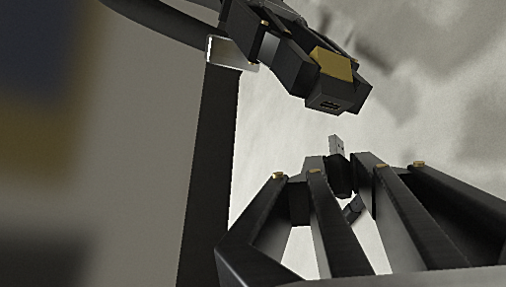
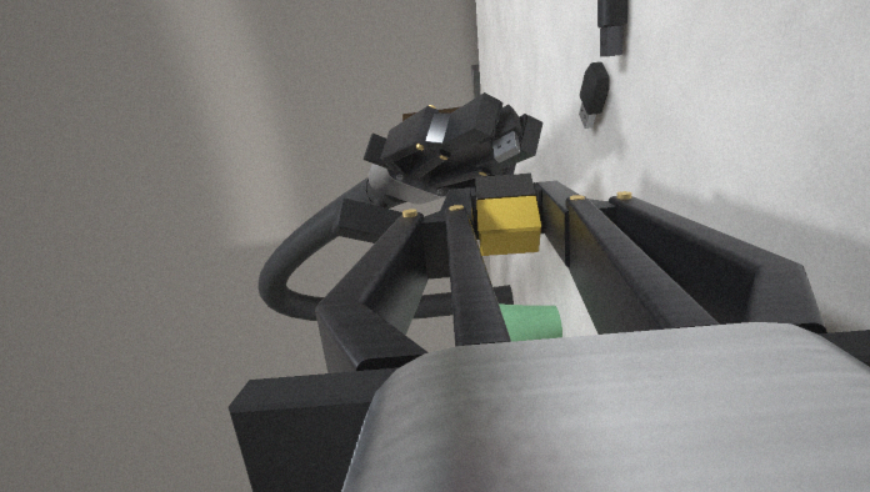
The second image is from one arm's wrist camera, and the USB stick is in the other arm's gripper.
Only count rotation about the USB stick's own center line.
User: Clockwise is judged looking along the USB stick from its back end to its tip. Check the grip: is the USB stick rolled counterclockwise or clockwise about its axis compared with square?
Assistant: Counterclockwise
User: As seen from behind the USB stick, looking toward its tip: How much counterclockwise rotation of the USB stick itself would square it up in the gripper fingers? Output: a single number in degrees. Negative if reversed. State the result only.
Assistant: -26
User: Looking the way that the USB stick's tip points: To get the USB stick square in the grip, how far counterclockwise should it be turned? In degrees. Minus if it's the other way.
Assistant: -26
